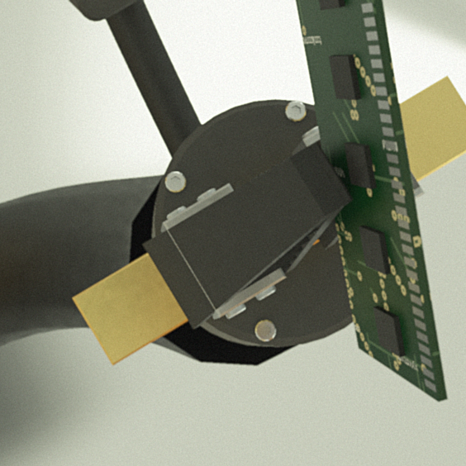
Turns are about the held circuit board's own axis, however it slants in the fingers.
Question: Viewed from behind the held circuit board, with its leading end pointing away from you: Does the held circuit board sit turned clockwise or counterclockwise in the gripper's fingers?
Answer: Counterclockwise
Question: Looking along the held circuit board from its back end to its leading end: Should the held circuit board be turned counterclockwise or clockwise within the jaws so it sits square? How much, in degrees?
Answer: Clockwise, 17°
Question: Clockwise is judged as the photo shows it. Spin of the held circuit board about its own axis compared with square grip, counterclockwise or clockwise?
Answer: Clockwise
